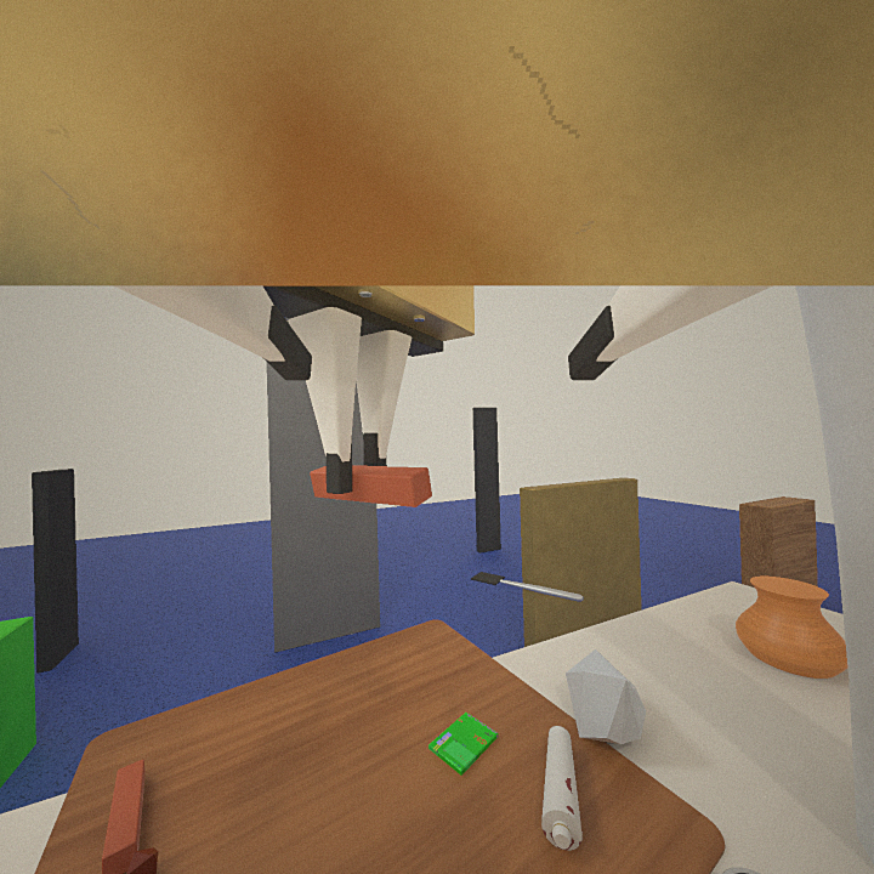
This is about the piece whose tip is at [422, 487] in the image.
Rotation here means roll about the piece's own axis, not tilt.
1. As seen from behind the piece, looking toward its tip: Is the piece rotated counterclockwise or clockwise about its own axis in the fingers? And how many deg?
clockwise, 12°

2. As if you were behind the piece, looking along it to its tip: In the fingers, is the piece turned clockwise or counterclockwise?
clockwise
